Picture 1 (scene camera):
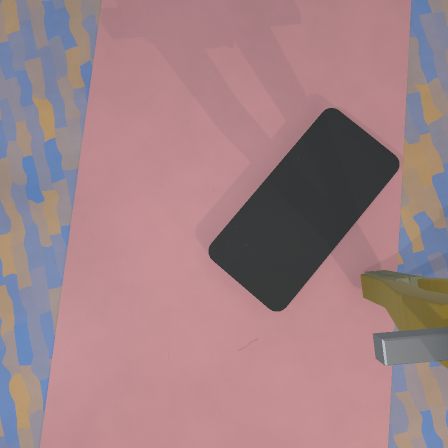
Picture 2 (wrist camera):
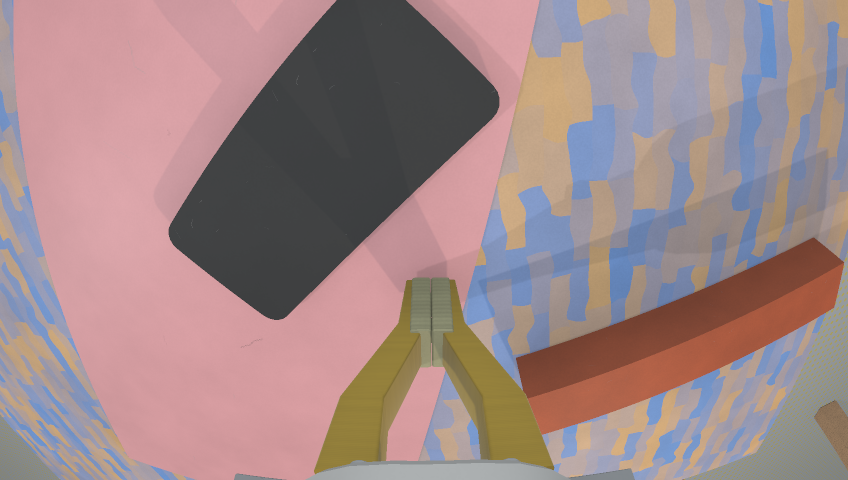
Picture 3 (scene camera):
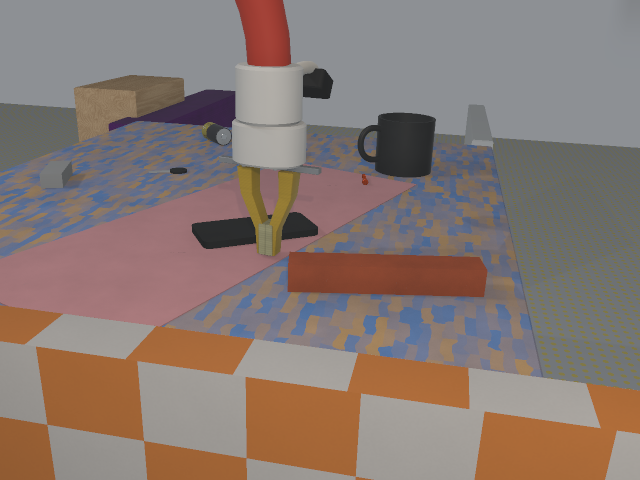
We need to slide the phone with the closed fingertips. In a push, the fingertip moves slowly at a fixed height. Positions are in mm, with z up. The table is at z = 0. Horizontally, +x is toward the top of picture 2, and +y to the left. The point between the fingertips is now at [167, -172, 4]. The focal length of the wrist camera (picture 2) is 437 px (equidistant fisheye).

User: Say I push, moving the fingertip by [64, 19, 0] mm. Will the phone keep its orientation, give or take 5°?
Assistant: No.
